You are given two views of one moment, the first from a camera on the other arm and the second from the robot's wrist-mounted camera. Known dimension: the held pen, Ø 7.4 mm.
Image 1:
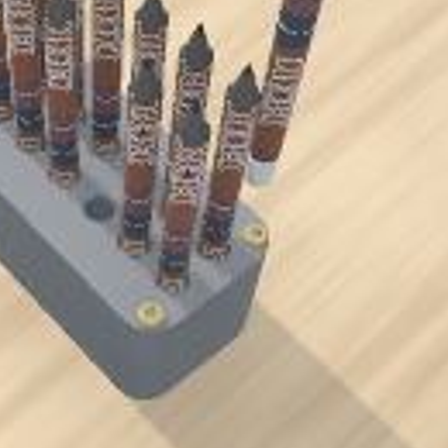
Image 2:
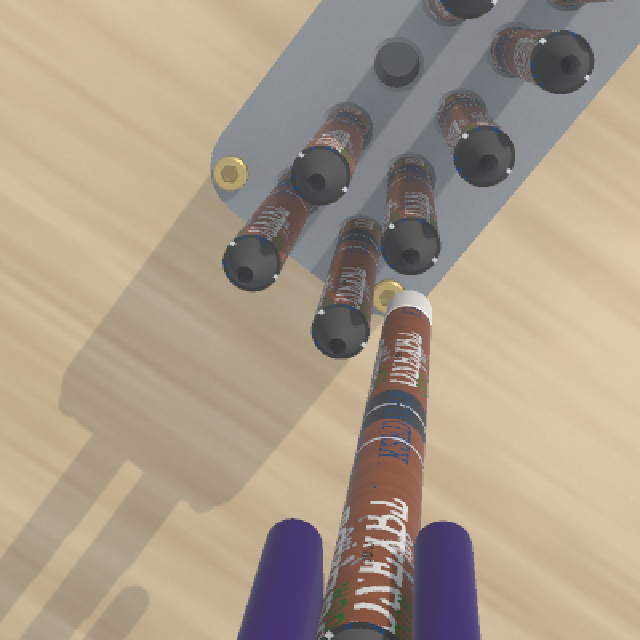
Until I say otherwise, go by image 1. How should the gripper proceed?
Swing the held pen's back end 2° away from the camera, pivoting on its leading end. Move the held pen 3.8 cm left. Then slide it straight in.
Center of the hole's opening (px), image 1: [99, 207]
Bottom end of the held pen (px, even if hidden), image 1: [257, 176]
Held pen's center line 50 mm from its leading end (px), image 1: [293, 34]
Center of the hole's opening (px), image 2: [396, 64]
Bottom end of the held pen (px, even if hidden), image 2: [409, 310]
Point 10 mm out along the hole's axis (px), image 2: [396, 67]
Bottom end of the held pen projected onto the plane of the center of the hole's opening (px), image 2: [409, 281]
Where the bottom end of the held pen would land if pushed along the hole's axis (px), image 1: [246, 224]
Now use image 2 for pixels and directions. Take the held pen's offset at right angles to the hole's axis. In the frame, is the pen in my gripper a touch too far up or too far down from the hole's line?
down
